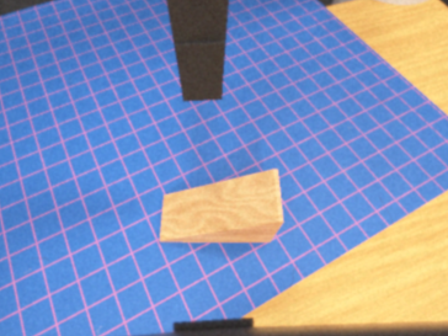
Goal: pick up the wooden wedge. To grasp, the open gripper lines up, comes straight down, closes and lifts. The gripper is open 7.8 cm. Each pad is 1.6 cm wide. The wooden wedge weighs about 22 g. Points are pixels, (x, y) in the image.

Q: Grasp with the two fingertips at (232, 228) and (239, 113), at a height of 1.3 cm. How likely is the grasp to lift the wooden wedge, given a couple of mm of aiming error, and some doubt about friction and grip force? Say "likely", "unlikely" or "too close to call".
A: unlikely
